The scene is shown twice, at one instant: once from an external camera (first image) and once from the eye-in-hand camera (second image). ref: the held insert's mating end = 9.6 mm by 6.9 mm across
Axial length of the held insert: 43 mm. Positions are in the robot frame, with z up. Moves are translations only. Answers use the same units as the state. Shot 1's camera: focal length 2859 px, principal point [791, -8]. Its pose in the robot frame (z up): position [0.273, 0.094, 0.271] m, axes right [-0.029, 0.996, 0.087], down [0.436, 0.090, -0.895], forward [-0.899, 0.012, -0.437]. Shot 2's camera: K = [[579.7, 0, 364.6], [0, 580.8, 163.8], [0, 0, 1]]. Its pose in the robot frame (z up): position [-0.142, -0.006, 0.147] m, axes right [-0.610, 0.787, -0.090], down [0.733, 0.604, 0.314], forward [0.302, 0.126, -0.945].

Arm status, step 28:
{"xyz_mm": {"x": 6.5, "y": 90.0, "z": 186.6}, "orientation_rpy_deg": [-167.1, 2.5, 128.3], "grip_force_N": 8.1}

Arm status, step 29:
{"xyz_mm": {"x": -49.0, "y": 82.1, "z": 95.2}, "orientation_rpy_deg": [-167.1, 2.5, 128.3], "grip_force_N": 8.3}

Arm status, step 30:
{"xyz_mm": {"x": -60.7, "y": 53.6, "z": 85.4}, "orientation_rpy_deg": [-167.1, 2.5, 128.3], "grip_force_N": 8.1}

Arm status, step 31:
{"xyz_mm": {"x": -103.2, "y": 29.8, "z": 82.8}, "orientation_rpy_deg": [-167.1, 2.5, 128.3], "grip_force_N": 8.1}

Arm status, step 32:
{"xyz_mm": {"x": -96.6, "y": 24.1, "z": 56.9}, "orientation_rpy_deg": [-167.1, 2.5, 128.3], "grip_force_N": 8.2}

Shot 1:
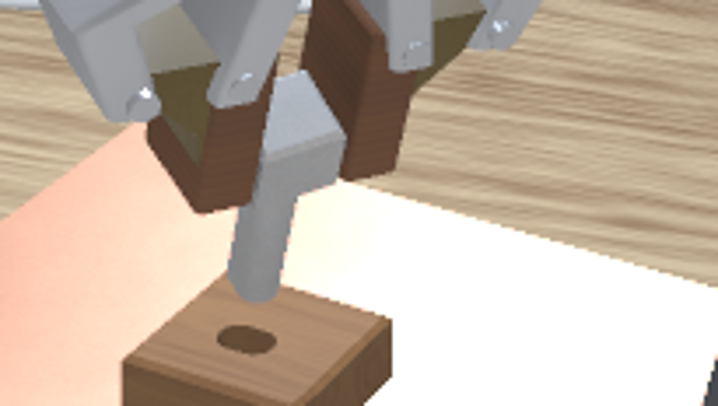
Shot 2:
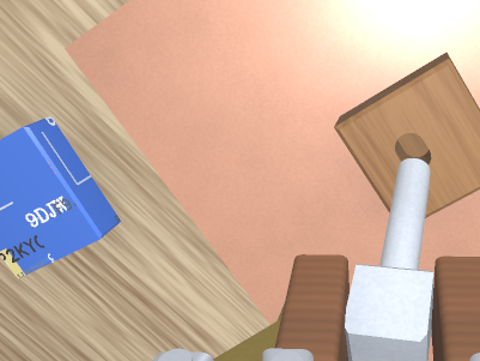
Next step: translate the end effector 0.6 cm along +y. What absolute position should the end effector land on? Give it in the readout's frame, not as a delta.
{"x": -96.6, "y": 30.1, "z": 56.9}

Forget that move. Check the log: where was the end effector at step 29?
{"x": -49.0, "y": 82.1, "z": 95.2}

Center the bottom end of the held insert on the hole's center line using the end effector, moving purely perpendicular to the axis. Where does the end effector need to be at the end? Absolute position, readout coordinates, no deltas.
{"x": -97.4, "y": 23.0, "z": 56.9}
